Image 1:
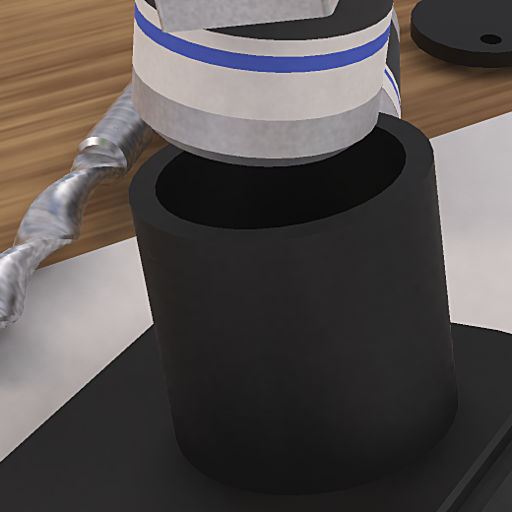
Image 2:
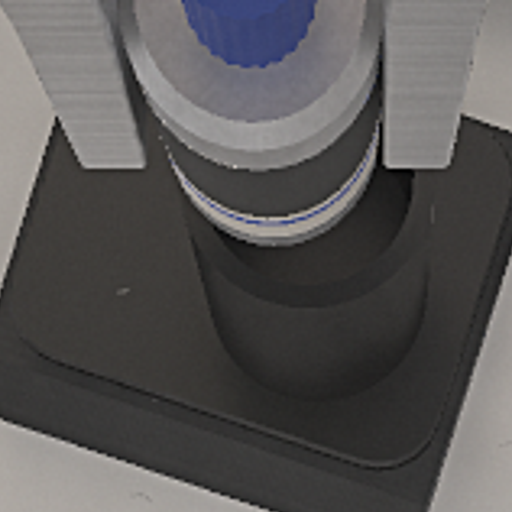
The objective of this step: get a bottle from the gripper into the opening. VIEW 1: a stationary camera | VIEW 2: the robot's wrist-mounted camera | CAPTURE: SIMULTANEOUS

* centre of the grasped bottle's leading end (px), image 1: (253, 118)
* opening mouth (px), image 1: (279, 169)
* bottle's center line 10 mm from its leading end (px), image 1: (260, 35)
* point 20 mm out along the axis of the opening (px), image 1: (255, 7)
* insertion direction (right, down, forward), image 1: [0.15, 0.85, 0.51]
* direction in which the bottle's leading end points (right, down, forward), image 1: [-0.07, 0.84, 0.54]
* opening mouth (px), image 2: (307, 176)
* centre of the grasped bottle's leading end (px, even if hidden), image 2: (273, 133)
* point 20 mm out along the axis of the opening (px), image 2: (299, 88)
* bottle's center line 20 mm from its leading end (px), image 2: (264, 76)
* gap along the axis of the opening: 0.84 cm
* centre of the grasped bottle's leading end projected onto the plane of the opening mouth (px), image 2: (278, 168)
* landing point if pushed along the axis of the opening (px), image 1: (264, 185)
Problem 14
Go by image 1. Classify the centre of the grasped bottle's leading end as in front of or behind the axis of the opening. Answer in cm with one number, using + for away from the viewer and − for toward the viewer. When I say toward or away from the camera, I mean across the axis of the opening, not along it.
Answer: -0.36
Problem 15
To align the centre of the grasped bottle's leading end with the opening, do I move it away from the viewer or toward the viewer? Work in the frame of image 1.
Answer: away
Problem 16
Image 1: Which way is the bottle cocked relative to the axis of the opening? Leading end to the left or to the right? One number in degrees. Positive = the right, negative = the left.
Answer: -12
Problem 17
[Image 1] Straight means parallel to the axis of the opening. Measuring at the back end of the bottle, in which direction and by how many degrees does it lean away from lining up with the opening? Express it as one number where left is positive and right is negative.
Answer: -12°
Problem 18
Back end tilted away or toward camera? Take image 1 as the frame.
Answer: toward
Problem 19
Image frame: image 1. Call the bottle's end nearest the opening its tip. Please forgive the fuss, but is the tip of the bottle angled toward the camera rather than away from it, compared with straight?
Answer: No
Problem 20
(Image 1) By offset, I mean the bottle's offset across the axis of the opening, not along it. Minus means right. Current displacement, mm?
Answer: 2.1 mm
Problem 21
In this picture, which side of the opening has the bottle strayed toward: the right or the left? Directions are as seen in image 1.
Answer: It has strayed toward the left.
